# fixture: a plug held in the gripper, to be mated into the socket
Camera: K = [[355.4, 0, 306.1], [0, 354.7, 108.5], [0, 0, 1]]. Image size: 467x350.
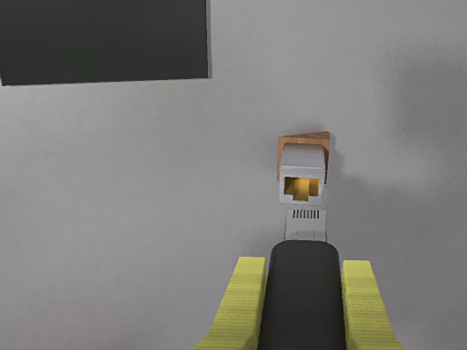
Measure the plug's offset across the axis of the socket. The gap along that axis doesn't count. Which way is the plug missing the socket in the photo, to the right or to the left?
It's missing it to the right.

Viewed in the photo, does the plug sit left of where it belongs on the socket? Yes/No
No

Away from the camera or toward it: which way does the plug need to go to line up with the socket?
away

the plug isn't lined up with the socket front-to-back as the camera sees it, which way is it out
forward, toward the camera

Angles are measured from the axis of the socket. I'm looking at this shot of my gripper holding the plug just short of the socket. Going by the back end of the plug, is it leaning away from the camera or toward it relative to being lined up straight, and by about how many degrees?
Away from the camera, 5°
